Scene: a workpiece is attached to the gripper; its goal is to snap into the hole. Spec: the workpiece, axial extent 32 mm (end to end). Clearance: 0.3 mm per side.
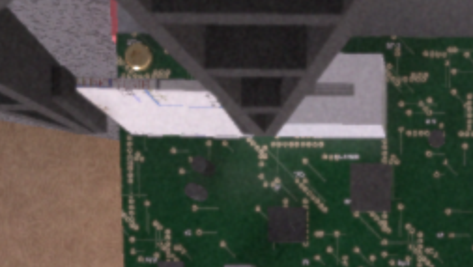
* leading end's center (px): (192, 131)
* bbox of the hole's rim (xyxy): [237, 81, 354, 96]
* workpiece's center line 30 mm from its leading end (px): (152, 88)
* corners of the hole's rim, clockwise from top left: (237, 81), (354, 82), (354, 96), (237, 94)
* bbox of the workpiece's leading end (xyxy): [132, 124, 251, 138]
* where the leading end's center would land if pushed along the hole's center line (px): (198, 135)
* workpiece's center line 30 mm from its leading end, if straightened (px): (138, 95)

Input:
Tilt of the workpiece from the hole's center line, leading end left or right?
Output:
left

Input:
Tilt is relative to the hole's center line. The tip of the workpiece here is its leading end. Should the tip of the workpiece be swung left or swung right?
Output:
It should be swung right.

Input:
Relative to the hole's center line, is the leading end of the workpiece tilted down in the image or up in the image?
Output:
down

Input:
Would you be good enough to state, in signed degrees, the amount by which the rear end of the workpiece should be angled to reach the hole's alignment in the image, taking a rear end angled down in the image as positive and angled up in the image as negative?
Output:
+2°

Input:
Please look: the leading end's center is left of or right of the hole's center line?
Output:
left

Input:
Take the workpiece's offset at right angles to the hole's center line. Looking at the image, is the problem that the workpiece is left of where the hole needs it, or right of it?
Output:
It's left of it.

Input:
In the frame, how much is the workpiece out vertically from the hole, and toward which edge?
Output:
9.5 mm, toward the bottom edge

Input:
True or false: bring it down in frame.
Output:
False

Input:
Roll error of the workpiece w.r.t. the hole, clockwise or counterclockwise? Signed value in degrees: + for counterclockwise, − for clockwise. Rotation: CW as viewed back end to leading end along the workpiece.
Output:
0
